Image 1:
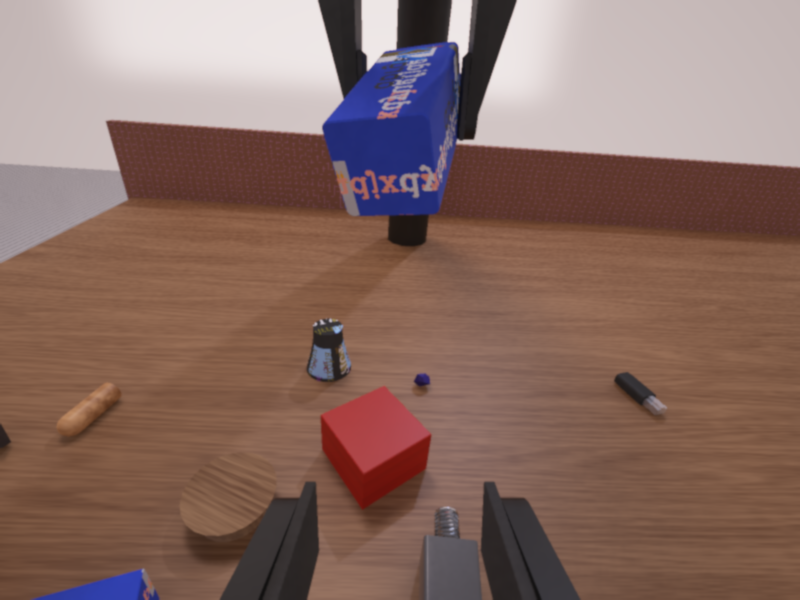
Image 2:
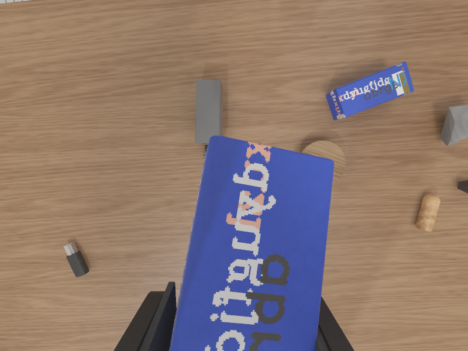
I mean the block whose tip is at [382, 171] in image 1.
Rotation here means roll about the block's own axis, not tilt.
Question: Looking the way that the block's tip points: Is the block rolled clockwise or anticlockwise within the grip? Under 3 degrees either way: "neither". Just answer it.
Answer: clockwise
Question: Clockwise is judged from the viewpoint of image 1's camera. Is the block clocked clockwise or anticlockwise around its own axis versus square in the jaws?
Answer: anticlockwise
